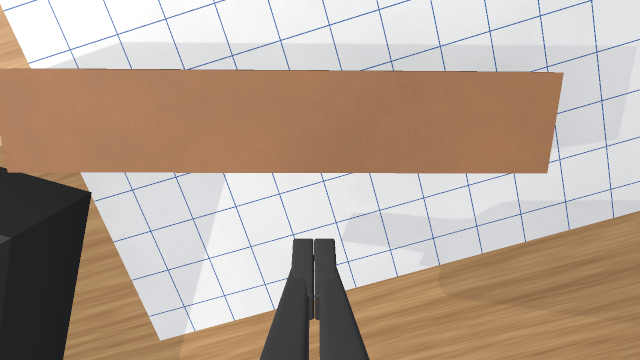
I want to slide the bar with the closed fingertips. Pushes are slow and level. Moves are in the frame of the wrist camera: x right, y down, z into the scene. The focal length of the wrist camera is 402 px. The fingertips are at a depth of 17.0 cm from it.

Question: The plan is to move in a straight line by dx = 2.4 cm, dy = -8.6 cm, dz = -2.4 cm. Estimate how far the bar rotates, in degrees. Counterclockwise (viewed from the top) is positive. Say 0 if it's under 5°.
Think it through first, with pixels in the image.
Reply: The push goes from [313, 249] to [378, 23].
In the image, it goes mostly up.
The center of mass is at [282, 118].
The push's line passes right of the center of mass.
Pushing up, right of the center of mass, turns it counterclockwise.
Answer: 32
